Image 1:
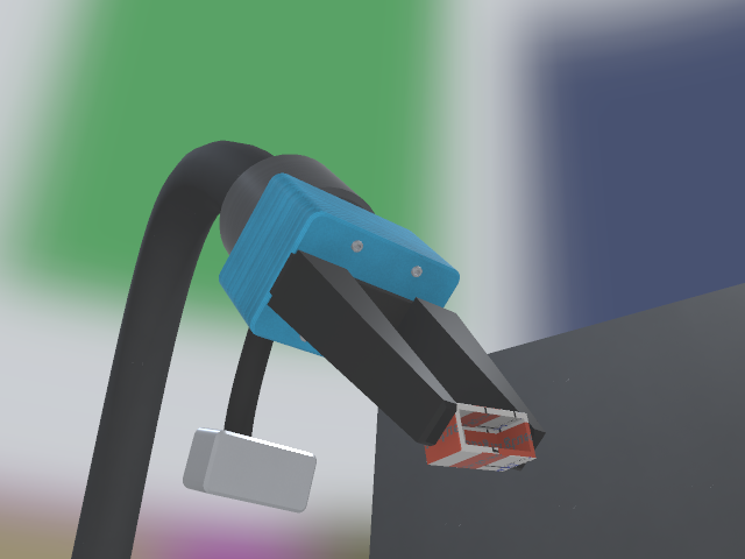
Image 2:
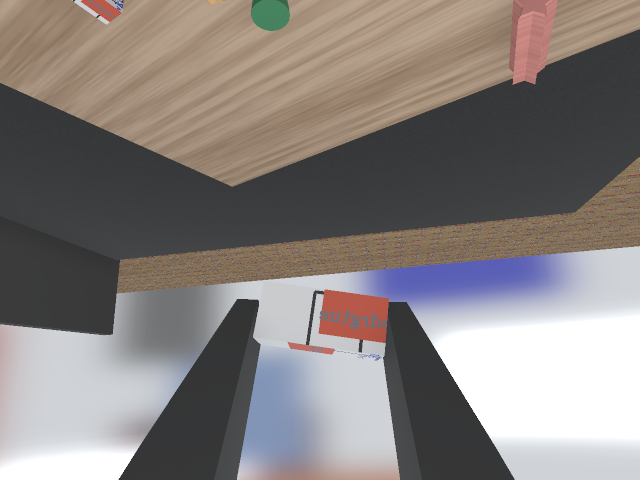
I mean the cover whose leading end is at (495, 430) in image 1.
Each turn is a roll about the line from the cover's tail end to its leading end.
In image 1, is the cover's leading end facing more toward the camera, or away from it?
toward

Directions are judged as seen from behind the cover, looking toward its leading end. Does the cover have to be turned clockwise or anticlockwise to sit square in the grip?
anticlockwise

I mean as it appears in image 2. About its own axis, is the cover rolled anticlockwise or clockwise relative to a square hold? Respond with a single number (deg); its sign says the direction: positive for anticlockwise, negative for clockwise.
-7
